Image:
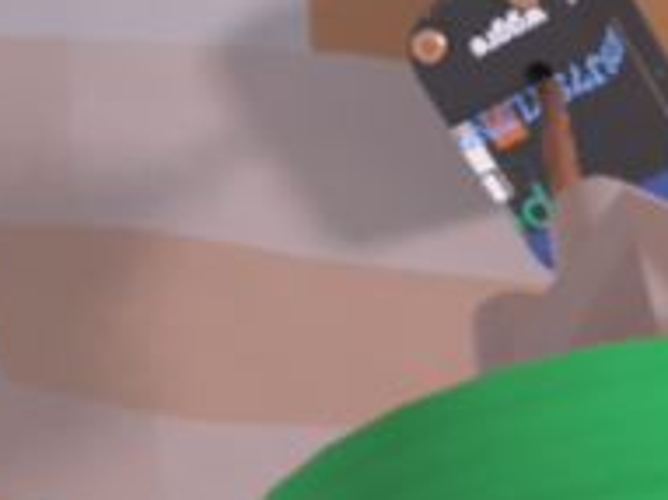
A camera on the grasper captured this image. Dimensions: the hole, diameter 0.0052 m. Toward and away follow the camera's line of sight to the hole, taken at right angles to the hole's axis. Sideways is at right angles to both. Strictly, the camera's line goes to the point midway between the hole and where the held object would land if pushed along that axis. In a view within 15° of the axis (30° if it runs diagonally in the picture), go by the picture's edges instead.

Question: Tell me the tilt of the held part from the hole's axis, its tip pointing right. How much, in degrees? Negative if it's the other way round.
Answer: -18
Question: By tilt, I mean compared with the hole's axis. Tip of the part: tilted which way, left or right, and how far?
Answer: 18° to the left
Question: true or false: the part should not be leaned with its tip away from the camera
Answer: false
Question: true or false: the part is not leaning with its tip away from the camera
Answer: true
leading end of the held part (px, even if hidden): [548, 87]
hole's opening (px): [538, 76]
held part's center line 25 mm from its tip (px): [563, 175]
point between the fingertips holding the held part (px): [585, 277]
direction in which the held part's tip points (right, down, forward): [-0.11, -0.59, 0.80]
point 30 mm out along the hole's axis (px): [502, 145]
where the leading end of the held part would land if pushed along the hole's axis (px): [548, 86]
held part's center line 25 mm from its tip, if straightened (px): [520, 145]
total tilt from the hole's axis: 18°
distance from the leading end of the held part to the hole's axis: 2 mm
